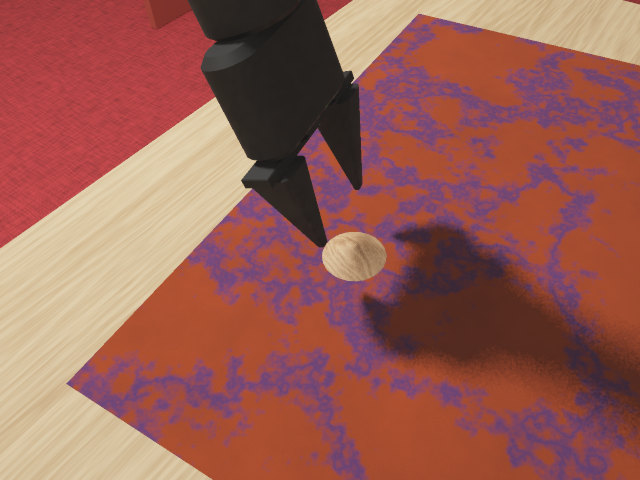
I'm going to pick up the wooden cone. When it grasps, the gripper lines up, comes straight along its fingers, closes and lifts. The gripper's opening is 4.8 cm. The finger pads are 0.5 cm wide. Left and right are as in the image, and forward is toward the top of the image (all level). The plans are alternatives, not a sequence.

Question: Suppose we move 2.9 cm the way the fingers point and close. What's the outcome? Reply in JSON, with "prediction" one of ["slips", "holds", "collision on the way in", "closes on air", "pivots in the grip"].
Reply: {"prediction": "slips"}

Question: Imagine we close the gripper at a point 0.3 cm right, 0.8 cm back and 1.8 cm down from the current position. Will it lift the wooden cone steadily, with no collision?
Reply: No.

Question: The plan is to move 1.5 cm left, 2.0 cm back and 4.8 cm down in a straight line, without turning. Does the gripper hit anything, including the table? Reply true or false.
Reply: true
